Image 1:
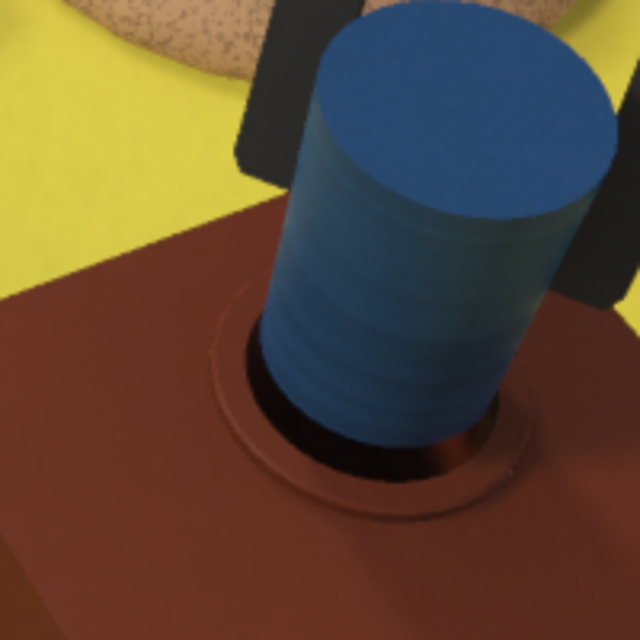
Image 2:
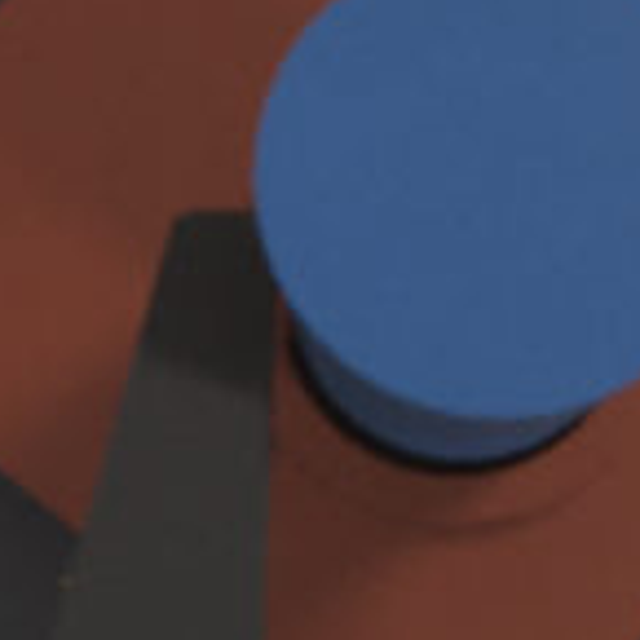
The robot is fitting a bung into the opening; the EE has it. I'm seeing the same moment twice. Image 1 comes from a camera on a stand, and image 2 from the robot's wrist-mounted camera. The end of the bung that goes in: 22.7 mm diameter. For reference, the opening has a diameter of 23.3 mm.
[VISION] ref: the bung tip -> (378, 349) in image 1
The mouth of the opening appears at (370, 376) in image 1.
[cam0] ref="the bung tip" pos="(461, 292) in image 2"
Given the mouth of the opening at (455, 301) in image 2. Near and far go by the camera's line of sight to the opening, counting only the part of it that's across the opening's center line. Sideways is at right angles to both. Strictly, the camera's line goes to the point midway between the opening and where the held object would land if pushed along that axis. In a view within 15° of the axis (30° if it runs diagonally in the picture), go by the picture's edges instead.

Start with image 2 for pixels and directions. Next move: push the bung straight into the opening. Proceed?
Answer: Yes. It's lined up and straight, so push it straight in.
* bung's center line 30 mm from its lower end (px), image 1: (450, 146)
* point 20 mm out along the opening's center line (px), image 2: (472, 245)
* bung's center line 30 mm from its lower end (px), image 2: (491, 197)
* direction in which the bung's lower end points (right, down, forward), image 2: [0.00, 0.19, 0.98]
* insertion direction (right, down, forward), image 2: [0.00, 0.19, 0.98]
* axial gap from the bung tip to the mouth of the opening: 4.3 mm
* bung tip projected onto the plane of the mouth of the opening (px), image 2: (457, 303)
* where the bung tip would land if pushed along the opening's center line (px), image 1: (369, 375)

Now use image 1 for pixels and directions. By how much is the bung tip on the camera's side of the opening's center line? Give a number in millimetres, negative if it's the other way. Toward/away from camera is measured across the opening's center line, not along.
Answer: -0.1

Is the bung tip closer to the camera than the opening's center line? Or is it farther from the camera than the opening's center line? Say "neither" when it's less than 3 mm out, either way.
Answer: neither
